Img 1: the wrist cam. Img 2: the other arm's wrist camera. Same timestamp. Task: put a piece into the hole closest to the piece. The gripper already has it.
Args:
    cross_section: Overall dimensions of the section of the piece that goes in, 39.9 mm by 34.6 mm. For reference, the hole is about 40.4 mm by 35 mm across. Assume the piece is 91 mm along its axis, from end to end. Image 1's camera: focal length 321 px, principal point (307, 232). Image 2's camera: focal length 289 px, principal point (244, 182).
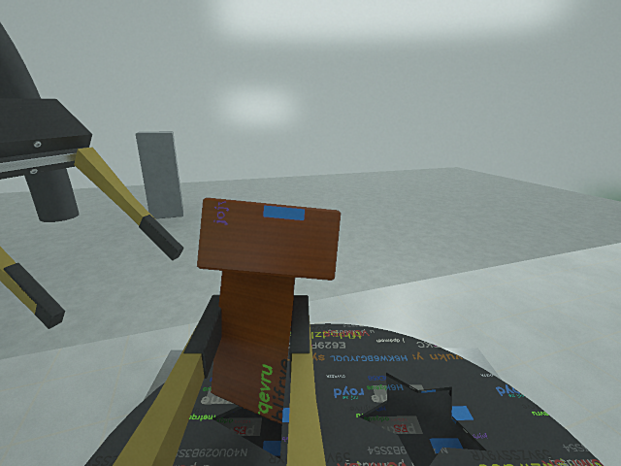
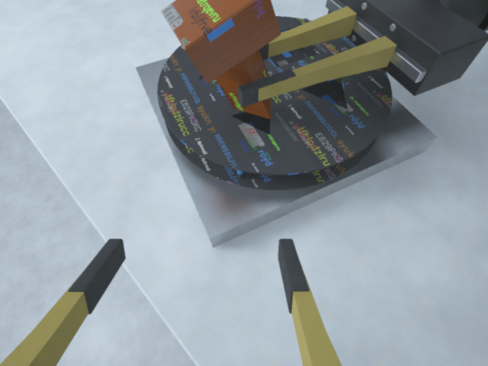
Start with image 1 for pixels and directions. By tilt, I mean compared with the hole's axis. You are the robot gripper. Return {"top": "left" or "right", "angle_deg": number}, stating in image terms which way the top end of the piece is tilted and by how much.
{"top": "right", "angle_deg": 8.6}
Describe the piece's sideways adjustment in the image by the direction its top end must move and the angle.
Left, 8.6°
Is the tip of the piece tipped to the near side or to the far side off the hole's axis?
Near side
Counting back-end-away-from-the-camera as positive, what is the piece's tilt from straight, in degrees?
19.1 degrees
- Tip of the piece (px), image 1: (259, 399)
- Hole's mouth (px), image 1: (258, 417)
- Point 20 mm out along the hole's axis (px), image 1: (257, 386)
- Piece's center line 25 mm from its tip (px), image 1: (264, 346)
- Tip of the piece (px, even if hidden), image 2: (258, 103)
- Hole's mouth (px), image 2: (257, 116)
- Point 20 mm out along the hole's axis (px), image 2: (257, 99)
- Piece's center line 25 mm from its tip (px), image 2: (248, 82)
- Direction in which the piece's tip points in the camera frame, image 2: [0.36, 0.44, 0.82]
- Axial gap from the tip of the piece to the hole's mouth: 14 mm
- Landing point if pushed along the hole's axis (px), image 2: (258, 115)
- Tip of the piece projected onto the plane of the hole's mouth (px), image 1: (260, 420)
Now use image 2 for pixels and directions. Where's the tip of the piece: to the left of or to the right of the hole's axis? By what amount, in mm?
1 mm right
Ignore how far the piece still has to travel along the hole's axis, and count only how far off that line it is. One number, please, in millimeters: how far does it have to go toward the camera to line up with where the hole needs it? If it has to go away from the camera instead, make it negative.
+1 mm
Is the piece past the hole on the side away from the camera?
Yes
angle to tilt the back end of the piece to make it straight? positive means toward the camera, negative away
-5.0°
